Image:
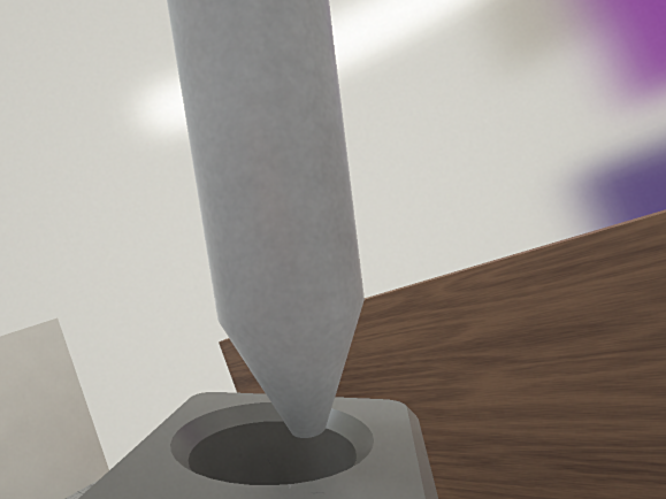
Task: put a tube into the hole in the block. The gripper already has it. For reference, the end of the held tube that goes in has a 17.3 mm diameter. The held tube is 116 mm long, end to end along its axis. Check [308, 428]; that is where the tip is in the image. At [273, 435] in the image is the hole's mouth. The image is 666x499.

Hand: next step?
Swing the tube's rear end 8.1 degrees right and 7.8 degrees away from the camera, pivoting on its tip. Shift the tube 4.2 mm left. Then slide it straight in.
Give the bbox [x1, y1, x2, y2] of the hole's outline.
[188, 406, 356, 475]
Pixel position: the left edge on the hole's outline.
[190, 436]
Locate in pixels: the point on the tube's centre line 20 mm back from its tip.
[286, 268]
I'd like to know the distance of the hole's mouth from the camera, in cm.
6.6 cm
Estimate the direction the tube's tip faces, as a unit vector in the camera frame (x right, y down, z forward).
[0.13, 0.98, 0.13]
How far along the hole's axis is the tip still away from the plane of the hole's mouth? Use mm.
0.6 mm
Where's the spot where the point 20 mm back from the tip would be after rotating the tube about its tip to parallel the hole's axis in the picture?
[309, 264]
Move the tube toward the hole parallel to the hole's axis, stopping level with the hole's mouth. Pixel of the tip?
[308, 432]
